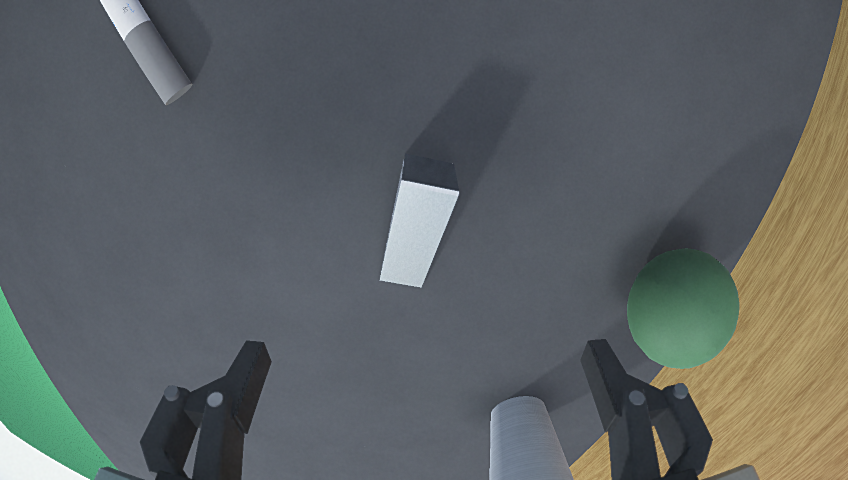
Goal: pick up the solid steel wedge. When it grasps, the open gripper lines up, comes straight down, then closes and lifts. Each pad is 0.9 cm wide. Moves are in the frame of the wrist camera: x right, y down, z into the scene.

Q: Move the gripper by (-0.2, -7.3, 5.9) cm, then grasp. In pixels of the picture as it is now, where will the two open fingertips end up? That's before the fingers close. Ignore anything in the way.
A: (314, 155) and (530, 154)

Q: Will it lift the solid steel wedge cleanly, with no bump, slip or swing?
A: No.

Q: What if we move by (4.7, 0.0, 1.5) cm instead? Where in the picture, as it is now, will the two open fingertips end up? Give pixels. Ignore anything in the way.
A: (420, 344) and (675, 329)

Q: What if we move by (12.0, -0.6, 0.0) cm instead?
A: (644, 329) and (810, 304)

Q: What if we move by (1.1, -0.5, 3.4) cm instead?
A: (325, 316) and (575, 312)
